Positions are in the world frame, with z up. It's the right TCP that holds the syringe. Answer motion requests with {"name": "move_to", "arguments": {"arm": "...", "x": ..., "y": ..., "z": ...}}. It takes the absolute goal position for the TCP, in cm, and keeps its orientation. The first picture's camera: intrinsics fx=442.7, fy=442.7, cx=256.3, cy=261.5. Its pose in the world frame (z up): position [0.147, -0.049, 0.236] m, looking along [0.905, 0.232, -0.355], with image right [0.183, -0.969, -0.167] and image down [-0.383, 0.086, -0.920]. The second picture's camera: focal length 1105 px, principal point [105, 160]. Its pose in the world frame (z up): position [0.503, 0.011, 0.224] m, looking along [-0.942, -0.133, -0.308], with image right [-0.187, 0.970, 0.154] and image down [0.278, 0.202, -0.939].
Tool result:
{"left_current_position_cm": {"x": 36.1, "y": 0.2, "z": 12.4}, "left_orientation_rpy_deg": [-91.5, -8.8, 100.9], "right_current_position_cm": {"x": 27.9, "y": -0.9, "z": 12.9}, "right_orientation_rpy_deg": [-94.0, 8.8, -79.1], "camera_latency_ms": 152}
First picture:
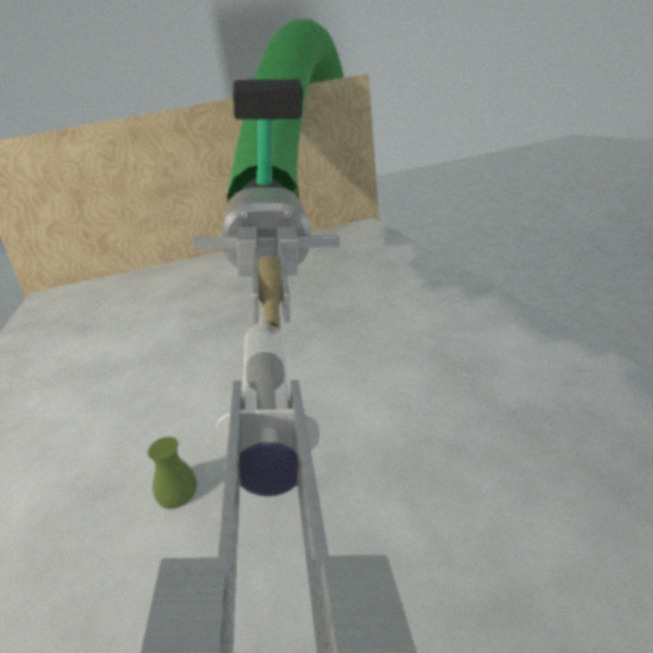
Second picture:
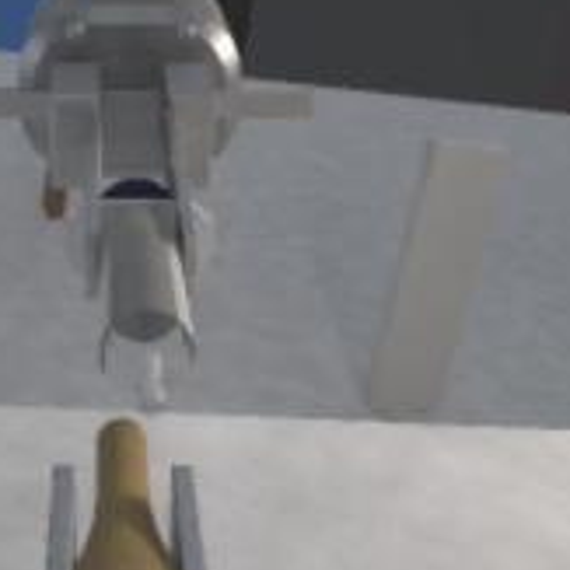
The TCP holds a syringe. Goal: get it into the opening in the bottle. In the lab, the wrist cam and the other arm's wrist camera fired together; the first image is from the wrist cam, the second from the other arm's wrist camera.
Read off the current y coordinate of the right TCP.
-0.9
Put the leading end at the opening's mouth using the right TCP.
{"name": "move_to", "arguments": {"arm": "right", "x": 28.1, "y": -1.3, "z": 12.3}}
